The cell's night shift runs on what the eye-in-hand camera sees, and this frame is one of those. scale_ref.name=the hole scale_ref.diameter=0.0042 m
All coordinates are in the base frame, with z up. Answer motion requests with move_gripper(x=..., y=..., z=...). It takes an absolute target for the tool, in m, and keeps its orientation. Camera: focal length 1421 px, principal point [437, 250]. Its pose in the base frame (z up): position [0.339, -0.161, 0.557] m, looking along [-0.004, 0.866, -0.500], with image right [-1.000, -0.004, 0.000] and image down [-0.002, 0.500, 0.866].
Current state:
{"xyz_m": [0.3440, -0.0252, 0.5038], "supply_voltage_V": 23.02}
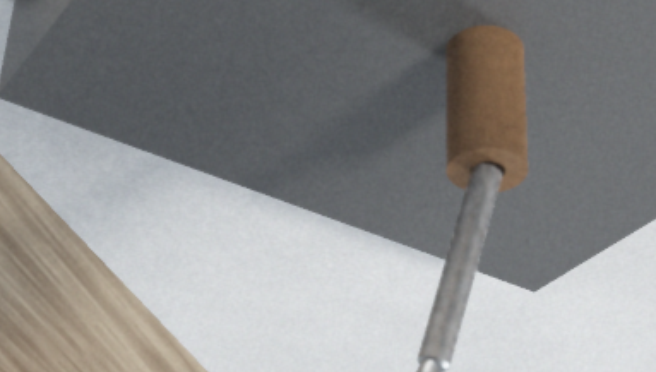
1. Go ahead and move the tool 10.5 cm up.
move_gripper(x=0.3440, y=-0.0252, z=0.6088)
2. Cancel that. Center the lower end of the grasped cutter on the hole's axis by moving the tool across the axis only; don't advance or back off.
move_gripper(x=0.3440, y=-0.0243, z=0.5038)
